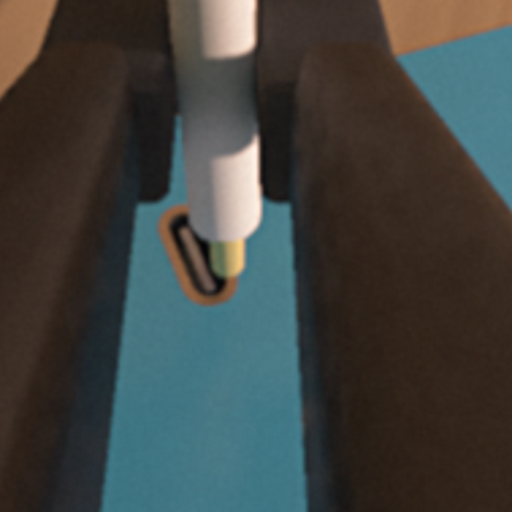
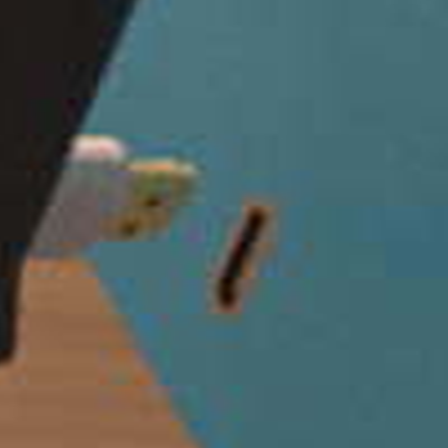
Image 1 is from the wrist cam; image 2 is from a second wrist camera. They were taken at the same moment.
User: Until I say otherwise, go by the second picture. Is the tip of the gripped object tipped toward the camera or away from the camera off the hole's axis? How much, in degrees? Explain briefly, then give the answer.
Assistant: If it were straight, the gripped object would be seen about 60° from end-on
It's seen about 56° from end-on
Its rear end leans 60 - 56 = 4° toward the camera, so its tip points away from the camera
Answer: Away, 4°
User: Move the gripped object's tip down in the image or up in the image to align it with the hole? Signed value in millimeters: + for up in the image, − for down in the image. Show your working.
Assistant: Tip at [172, 203], hole at [242, 258]
Gap along the axis ≈ 7.5 mm
Pushed straight in, it lands at [255, 212]
Its miss has a component of 47.5 px up in the image
Scale that way ≈ 12.82 px/mm
Offset = 47.5 / 12.82 = 3.7 mm
Answer: -3.7
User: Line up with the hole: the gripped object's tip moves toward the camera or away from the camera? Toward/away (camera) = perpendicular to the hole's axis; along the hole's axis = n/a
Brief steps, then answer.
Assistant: The second picture: tip at [172, 203], hole at [242, 258]
The first picture: tip at [228, 234], hole at [197, 253]
Let g be the gap along the axis, d the offset away from the second picture's camera, and s the offset downward in the second picture
s ≈ -3.7 mm
In the second picture it looks 5.7 mm out along the axis: 0.85 g + 0.53 d + 0.01 s = 5.7
In the first picture it looks 2.4 mm across the axis (right is positive): 0.57 d - 0.82 s = 2.4
Solving: g = 7.4 mm, d = -1.1 mm
Answer: Away
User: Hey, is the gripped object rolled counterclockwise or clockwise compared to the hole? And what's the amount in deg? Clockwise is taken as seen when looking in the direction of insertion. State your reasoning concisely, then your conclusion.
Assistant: Across its tip, its midline runs from [168, 190] to [177, 217]
Matched to the hole, that would run from [165, 194] to [180, 212]
So it's rolled about 22° clockwise
Answer: Clockwise, 22°
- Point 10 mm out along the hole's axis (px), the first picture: [201, 184]
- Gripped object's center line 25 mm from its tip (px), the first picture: [215, 30]
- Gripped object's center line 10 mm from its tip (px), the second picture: [60, 199]
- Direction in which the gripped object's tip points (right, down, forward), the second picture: [0.87, -0.02, 0.49]
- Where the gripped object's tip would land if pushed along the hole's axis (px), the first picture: [223, 285]
